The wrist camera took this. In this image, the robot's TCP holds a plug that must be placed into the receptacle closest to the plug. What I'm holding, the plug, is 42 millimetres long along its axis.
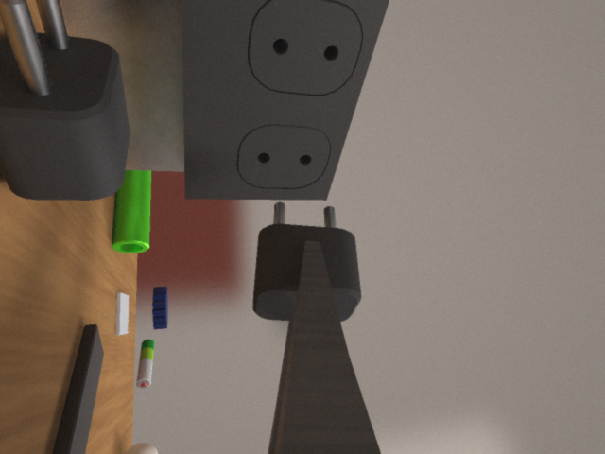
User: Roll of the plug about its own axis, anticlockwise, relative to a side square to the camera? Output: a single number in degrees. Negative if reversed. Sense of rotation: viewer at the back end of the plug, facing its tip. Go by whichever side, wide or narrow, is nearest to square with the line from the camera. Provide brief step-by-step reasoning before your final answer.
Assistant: Across its tip, its midline runs from (274, 204) to (334, 209)
Square to the camera, that would run from (274, 207) to (335, 206)
So it's rolled about 8° clockwise
Answer: -8

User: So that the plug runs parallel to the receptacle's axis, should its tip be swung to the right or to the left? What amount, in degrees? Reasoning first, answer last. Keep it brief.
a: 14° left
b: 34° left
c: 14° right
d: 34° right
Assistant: Tip at (304, 206)
10 mm back along its center line: (305, 227)
If it were straight, that would be at (311, 224)
The difference has a component of 6.6 px to the left
At about 2.73 px/mm, that's 6.6 / 2.73 = 2.4 mm
Its back end leans asin(2.4 / 10) = 14° that way, so its tip points to the right
Answer: a

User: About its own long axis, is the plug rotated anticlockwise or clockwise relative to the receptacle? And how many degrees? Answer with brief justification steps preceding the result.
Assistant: Across its tip, its midline runs from (274, 204) to (334, 209)
Matched to the receptacle, that would run from (275, 202) to (334, 210)
So it's rolled about 5° anticlockwise
Answer: 5° anticlockwise

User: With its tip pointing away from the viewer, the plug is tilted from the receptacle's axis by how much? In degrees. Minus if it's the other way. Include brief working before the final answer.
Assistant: Tip at (304, 206)
10 mm back along its center line: (305, 227)
If it were straight, that would be at (311, 224)
The difference has a component of 1.5 px away from the viewer
At about 1.86 px/mm, that's 1.5 / 1.86 = 0.8 mm
Its back end leans asin(0.8 / 10) = 5° that way, so its tip points toward the viewer
Answer: -5
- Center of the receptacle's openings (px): (284, 159)
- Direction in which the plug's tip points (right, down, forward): [0.00, -0.80, 0.60]
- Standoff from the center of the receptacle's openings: 32.2 mm
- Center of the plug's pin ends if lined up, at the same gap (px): (300, 207)
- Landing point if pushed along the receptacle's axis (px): (288, 158)
